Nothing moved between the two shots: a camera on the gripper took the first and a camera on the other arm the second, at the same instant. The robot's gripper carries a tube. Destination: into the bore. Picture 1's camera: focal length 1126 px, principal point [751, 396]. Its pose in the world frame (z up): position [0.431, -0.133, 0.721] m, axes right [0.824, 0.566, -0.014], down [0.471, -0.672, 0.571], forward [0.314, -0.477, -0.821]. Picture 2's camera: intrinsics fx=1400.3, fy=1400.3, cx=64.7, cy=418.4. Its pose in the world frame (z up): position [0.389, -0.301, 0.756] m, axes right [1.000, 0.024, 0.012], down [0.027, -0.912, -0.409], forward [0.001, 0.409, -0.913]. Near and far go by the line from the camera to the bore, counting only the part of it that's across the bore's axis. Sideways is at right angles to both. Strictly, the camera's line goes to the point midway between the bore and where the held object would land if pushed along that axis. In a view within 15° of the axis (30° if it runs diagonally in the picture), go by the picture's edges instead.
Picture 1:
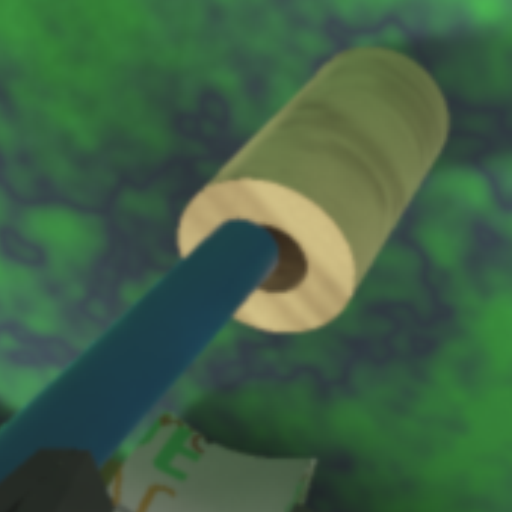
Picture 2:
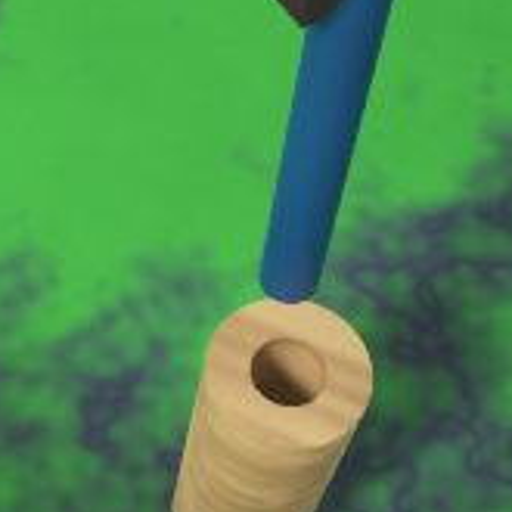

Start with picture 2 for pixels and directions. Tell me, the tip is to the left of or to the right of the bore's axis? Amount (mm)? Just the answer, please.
Left, 4 mm
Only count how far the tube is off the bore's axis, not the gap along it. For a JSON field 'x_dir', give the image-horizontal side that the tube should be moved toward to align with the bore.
right
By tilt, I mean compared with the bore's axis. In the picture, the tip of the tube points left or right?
right
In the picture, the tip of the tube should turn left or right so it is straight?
left
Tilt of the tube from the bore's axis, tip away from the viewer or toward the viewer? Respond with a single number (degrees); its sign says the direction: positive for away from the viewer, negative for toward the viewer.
-4
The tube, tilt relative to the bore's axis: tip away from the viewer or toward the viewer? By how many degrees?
Toward, 4°
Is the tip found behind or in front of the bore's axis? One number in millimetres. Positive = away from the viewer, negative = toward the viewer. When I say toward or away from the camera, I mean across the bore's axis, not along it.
7
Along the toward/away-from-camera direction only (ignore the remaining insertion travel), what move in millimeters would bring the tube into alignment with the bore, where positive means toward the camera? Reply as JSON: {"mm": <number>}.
{"mm": 7}
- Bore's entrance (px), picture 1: [267, 259]
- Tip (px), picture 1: [244, 249]
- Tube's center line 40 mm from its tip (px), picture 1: [59, 440]
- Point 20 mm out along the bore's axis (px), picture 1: [200, 345]
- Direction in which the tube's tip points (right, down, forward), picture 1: [-0.01, -0.50, 0.86]
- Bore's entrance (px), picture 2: [288, 371]
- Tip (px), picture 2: [288, 278]
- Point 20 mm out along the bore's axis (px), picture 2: [316, 293]
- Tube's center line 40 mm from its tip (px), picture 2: [342, 42]
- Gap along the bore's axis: 11 mm
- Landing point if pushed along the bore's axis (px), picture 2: [275, 319]
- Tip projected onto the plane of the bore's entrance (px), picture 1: [278, 208]
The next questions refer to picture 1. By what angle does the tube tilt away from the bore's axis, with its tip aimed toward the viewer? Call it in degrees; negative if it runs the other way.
-4
